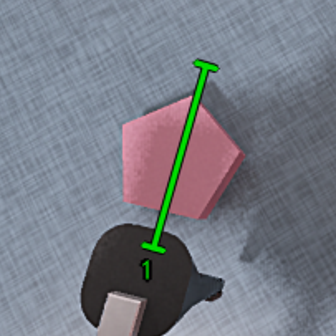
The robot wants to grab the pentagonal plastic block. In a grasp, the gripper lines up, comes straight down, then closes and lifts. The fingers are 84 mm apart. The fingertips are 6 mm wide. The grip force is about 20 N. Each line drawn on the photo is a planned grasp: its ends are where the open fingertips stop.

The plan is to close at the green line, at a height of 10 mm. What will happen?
It's held firmly, and lifts cleanly.
